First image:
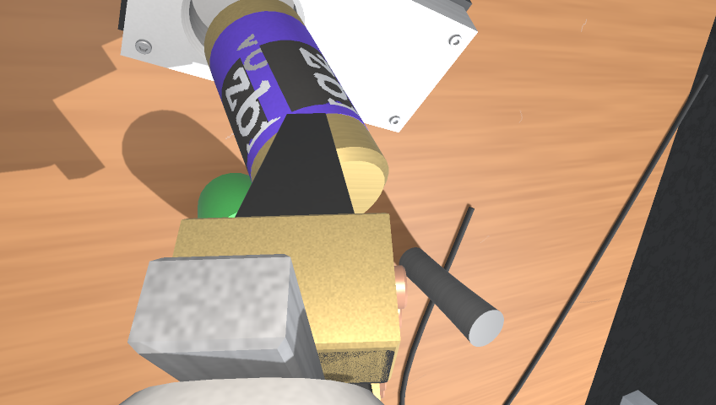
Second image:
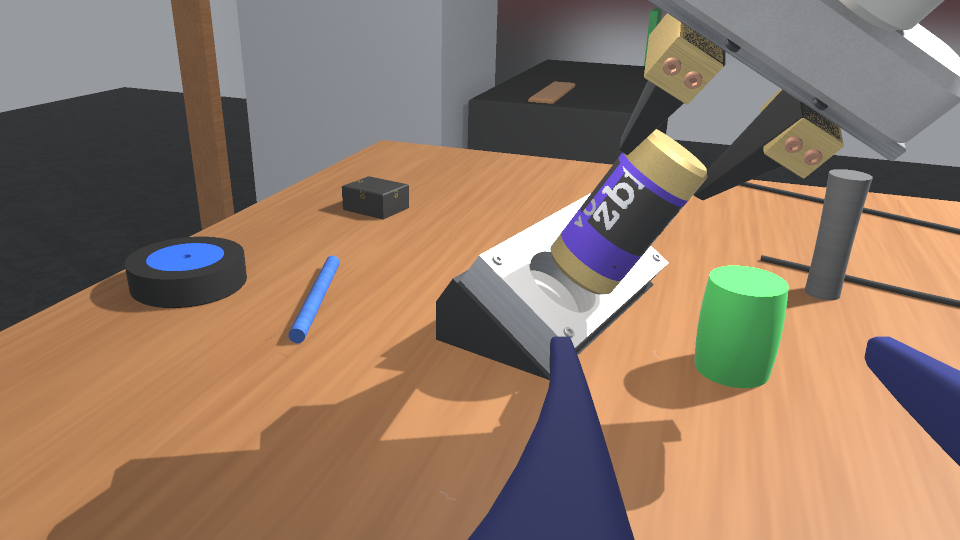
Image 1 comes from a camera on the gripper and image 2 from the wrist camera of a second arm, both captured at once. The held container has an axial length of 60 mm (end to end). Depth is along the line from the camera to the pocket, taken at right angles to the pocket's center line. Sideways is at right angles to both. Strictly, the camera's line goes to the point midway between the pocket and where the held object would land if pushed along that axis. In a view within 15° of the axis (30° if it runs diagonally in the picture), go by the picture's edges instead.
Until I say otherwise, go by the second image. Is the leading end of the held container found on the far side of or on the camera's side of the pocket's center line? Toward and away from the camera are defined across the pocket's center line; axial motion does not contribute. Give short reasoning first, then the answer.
The second image: leading end at (578, 272), pocket at (566, 278)
The first image: leading end at (255, 42), pocket at (245, 25)
Let g be the gap along the axis, d the offset away from the second image's camera, and s the offset to the right in the second image
s ≈ 2.2 mm
In the second image it looks 5.1 mm out along the axis: 0.83 g + 0.55 d = 5.1
In the first image it looks 2.5 mm across the axis (right is positive): 0.97 d - 0.23 s = 2.5
Solving: g = 4.1 mm, d = 3.1 mm
So: far side

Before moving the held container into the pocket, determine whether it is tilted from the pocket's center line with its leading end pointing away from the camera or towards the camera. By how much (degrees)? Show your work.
If it were straight, the held container would be seen about 58° from end-on
It's seen about 71° from end-on
Its tail end leans 71 - 58 = 13° away from the camera, so its leading end points towards the camera
So: 13° towards
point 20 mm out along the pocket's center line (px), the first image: (248, 68)
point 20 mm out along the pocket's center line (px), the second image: (595, 245)
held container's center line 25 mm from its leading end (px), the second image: (617, 223)
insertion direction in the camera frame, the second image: [-0.48, 0.63, 0.61]
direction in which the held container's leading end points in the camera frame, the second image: [-0.54, 0.74, 0.41]
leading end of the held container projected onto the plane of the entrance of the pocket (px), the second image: (572, 278)
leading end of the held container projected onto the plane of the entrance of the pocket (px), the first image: (254, 34)
